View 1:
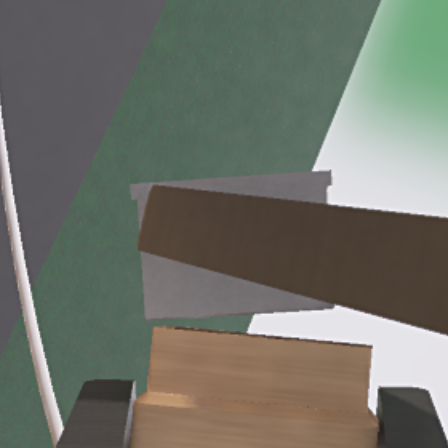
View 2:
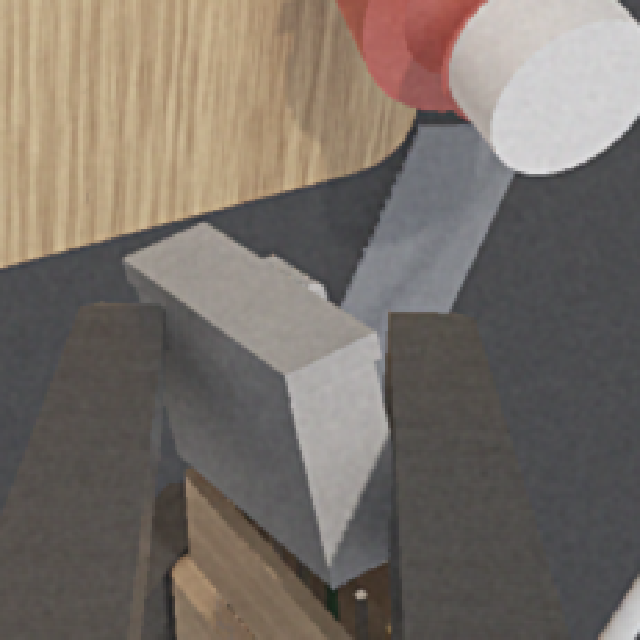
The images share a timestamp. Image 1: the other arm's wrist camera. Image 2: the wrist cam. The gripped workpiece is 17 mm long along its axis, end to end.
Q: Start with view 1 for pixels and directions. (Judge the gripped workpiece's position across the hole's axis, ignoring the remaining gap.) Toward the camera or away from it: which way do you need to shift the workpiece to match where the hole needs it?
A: Away
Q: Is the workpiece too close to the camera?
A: Yes.
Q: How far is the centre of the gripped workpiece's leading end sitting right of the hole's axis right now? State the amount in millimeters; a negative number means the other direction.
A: -3
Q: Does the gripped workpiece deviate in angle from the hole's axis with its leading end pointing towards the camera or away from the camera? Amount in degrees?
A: away, 5°
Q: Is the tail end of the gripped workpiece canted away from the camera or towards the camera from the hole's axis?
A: towards
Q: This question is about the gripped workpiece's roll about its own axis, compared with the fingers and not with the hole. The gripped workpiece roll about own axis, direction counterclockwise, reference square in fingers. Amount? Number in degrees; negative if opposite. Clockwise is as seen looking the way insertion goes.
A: 31
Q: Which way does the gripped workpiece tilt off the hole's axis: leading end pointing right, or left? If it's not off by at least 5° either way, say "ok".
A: right
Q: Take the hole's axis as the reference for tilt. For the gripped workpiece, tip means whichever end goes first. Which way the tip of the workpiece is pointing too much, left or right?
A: It points too much to the right.
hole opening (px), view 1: (265,336)
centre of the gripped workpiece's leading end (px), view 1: (242,312)
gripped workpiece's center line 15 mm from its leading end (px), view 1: (234,195)
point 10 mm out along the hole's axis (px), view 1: (272,258)
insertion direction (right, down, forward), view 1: [-0.09, 0.99, -0.12]
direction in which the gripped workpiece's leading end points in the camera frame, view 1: [0.07, 1.00, -0.04]
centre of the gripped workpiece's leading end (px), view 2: (289,500)
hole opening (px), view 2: (330,545)
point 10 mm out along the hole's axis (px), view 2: (325,432)
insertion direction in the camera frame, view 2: [0.03, 0.94, 0.35]
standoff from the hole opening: 3 mm
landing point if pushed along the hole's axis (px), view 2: (291,530)
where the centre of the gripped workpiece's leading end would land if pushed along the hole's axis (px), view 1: (240,334)
